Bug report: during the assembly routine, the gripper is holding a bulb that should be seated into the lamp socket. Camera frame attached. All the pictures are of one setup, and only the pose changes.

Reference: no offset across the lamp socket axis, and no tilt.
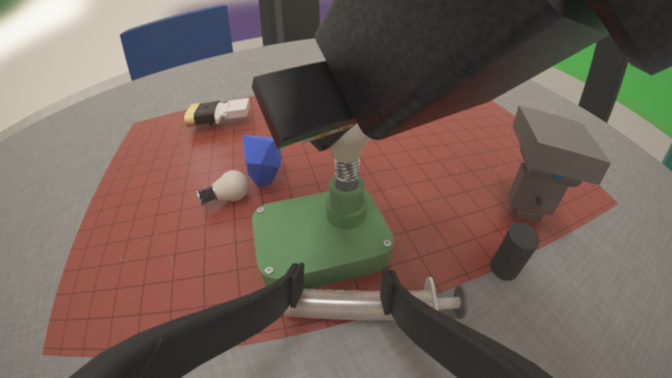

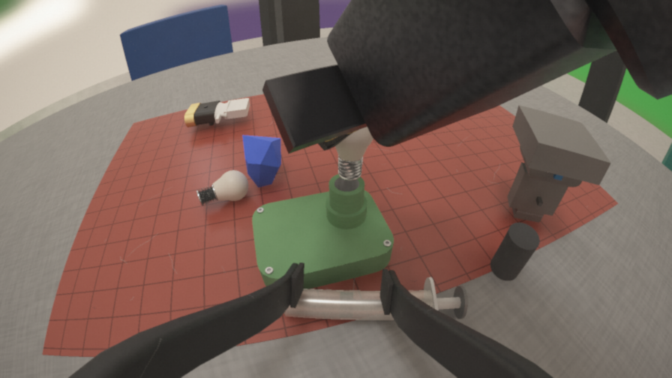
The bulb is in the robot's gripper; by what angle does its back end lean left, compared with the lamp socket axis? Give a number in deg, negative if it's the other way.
-1
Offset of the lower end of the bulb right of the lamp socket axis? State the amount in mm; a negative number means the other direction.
1.4
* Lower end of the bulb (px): (349, 173)
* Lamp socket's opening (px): (346, 183)
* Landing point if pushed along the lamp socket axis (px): (349, 181)
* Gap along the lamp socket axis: 5.5 mm

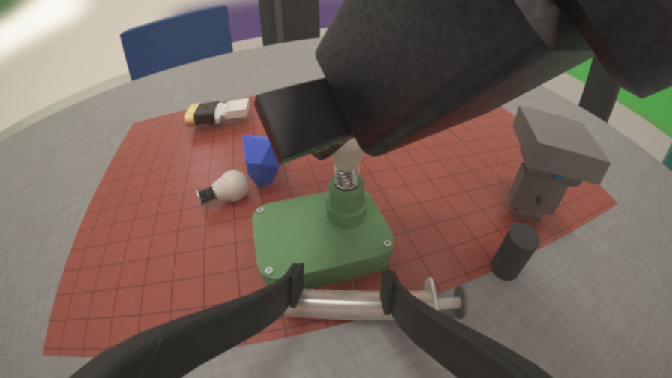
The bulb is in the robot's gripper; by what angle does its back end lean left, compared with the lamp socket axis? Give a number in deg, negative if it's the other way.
0
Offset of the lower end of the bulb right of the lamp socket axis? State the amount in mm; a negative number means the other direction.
-0.1
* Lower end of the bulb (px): (346, 182)
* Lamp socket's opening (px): (346, 183)
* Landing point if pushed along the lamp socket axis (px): (346, 183)
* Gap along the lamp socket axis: 0.5 mm

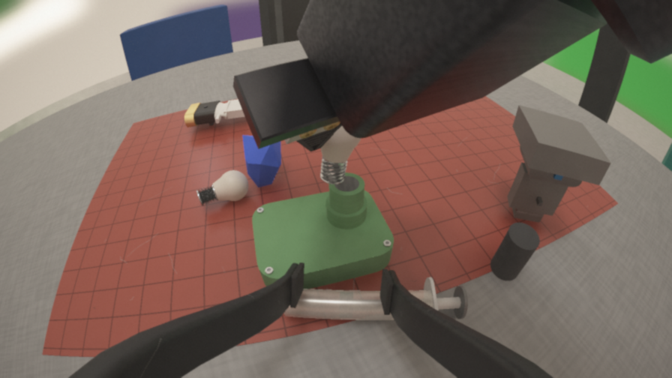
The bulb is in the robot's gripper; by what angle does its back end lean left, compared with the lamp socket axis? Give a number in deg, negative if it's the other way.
-8
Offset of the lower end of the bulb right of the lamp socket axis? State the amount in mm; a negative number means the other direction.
-7.2
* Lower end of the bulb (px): (332, 177)
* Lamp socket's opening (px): (346, 183)
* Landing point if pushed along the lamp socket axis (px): (332, 189)
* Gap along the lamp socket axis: 7.1 mm

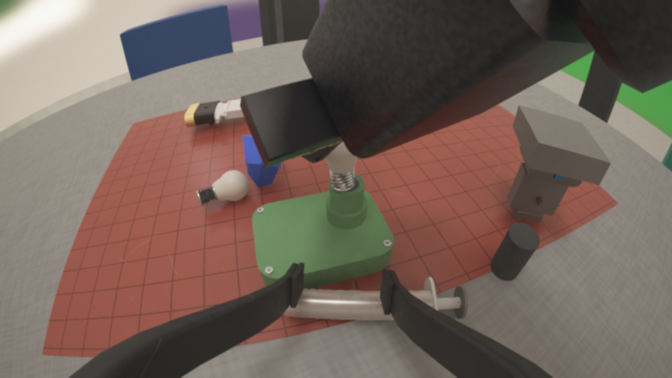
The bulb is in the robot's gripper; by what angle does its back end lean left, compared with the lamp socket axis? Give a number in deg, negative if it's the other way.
2
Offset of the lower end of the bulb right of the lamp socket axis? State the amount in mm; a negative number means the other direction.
-2.1
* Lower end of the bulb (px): (342, 183)
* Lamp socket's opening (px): (346, 183)
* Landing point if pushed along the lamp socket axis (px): (342, 185)
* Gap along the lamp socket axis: 0.9 mm

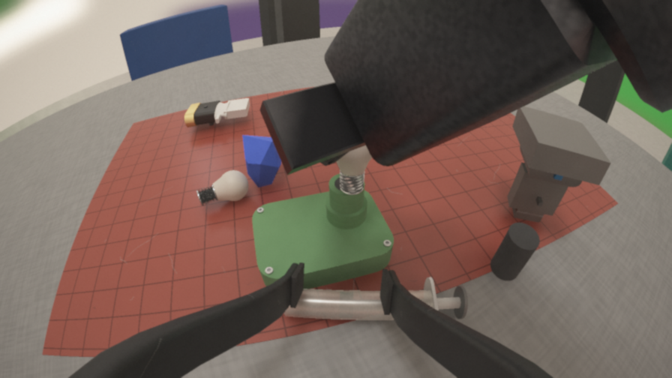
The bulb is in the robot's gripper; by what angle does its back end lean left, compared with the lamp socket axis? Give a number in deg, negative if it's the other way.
0
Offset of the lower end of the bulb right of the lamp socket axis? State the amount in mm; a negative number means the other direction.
2.6
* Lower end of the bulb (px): (351, 187)
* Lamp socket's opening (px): (346, 183)
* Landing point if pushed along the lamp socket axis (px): (351, 188)
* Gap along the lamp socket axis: 0.5 mm
